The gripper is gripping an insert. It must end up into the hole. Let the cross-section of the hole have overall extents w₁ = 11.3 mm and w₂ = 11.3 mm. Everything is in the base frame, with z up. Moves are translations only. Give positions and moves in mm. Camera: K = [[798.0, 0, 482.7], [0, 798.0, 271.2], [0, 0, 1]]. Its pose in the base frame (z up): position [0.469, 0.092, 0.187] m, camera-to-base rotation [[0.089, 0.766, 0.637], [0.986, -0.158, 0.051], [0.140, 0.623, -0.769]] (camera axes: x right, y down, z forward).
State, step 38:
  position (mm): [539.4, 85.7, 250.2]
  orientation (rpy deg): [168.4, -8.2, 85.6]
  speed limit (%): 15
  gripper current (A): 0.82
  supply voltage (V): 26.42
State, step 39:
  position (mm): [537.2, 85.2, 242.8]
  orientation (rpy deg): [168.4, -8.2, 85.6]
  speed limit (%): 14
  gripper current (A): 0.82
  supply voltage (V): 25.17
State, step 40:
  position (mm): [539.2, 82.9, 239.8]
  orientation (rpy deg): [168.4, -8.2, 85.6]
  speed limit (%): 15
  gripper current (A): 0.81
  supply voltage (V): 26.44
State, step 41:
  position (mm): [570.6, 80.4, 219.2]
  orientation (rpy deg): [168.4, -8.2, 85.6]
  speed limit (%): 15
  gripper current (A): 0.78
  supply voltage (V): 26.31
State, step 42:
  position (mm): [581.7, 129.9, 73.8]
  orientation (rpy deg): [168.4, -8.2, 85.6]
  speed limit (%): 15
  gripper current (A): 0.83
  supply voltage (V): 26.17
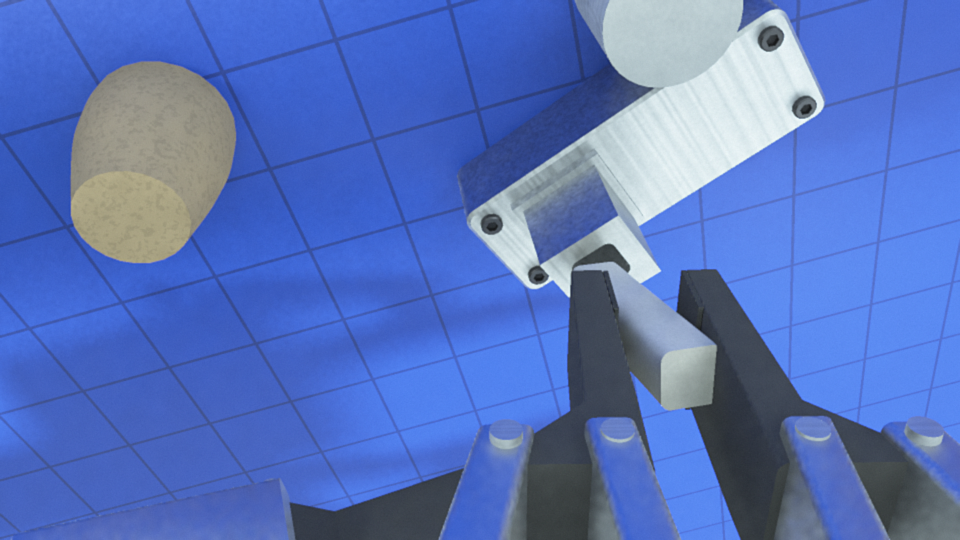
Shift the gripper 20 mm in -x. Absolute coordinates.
[561.7, 129.9, 73.8]
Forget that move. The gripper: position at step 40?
[539.2, 82.9, 239.8]
